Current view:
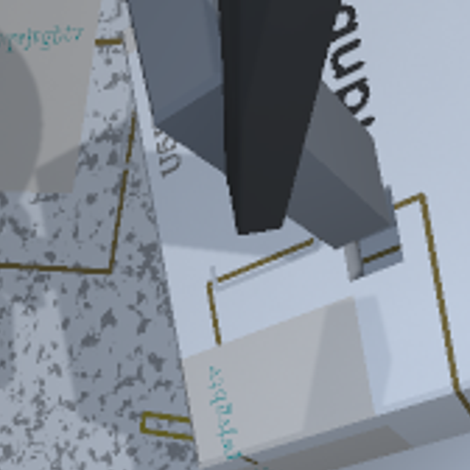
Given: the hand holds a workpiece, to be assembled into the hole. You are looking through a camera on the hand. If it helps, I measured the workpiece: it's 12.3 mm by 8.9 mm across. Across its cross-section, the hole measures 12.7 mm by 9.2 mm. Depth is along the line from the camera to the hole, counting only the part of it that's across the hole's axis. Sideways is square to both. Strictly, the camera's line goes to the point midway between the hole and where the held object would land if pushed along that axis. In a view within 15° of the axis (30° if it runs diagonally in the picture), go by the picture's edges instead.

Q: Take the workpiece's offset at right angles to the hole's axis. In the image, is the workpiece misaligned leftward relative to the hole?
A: No
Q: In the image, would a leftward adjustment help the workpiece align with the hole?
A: Yes
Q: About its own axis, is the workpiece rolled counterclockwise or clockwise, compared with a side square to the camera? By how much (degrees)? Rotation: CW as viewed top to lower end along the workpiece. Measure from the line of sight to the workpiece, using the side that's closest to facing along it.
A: clockwise, 33 degrees
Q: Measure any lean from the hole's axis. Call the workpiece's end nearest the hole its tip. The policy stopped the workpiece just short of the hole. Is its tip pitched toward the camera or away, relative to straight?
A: Its tip is pitched away from the camera.
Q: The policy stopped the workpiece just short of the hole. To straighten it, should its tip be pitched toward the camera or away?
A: Its tip should be pitched toward the camera.
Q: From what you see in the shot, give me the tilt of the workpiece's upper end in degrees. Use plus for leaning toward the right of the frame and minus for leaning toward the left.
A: -7°
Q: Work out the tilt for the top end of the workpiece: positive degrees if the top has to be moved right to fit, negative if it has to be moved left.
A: +7°
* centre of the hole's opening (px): x=369, y=233
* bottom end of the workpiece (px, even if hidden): x=355, y=196
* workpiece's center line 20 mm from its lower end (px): x=300, y=147
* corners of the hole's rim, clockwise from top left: x=336, y=207, x=390, y=184, x=403, y=261, x=349, y=282
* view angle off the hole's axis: 28 degrees
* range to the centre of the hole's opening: 14.7 cm
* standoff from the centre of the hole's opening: 12.0 mm
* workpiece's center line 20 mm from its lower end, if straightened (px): x=311, y=122
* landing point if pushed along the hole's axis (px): x=376, y=231
